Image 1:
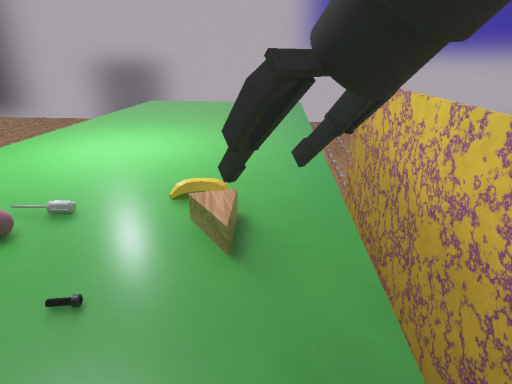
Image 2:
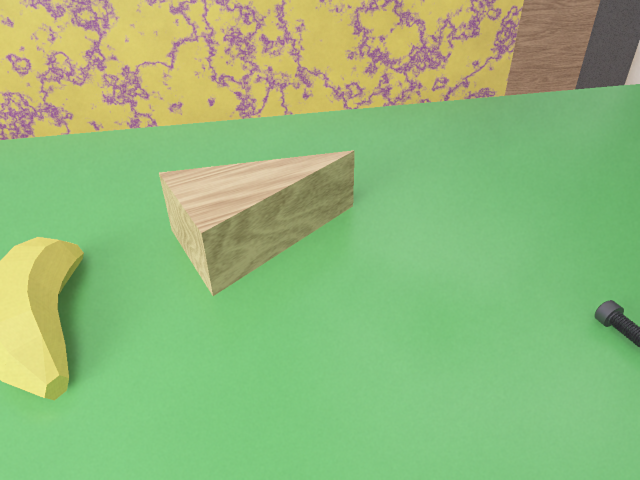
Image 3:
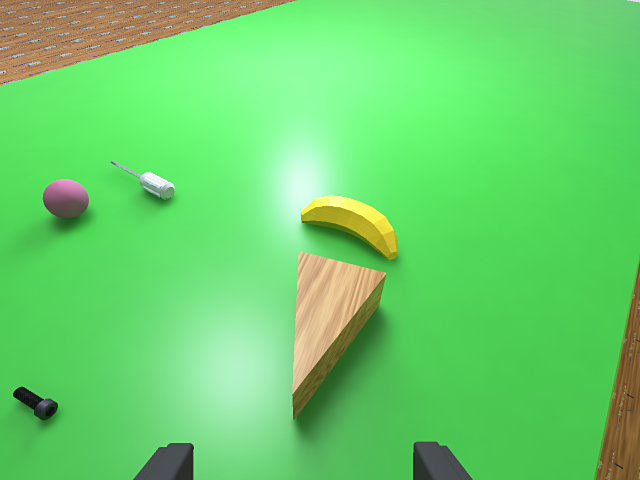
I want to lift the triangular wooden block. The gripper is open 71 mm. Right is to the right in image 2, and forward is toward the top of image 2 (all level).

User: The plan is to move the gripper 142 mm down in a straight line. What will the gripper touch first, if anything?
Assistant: The table
